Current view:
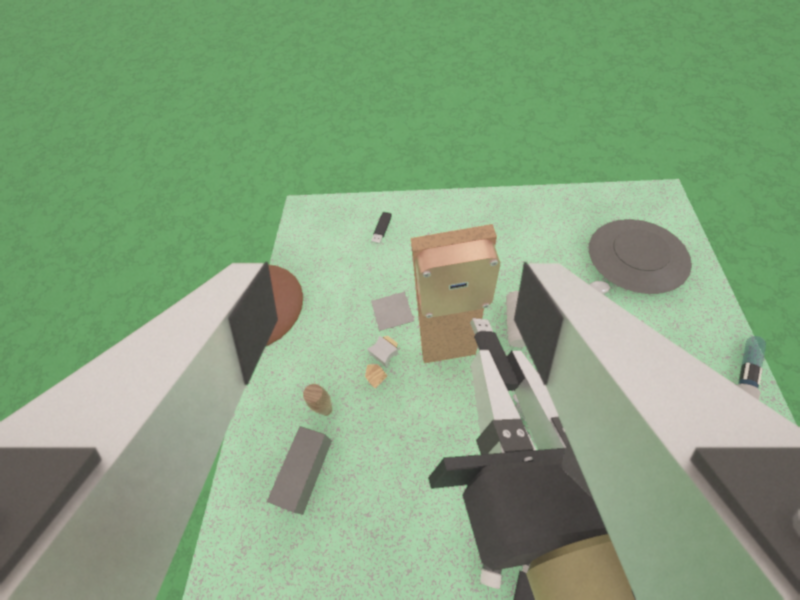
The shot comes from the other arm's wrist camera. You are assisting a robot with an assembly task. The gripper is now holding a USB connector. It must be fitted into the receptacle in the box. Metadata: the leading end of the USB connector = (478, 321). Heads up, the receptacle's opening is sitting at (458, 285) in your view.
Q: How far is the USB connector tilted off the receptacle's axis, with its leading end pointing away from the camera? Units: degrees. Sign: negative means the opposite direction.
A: +10
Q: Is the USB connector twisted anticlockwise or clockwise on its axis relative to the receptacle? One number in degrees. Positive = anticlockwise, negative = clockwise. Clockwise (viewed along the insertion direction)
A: -27
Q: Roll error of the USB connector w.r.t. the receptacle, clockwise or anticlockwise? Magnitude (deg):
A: Clockwise, 27°
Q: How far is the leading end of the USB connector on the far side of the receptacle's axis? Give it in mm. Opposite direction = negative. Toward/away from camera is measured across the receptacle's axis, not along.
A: +3.2
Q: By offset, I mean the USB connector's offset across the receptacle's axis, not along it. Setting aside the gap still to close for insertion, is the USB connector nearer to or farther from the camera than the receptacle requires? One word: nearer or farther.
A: farther
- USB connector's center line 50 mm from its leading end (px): (506, 384)
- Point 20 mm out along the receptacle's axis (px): (465, 309)
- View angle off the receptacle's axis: 58°
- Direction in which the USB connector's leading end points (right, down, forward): [-0.19, -0.70, 0.69]
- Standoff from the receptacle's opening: 29.4 mm
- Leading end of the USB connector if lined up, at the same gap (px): (468, 321)
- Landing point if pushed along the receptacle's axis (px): (468, 285)
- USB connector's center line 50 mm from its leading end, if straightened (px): (499, 392)
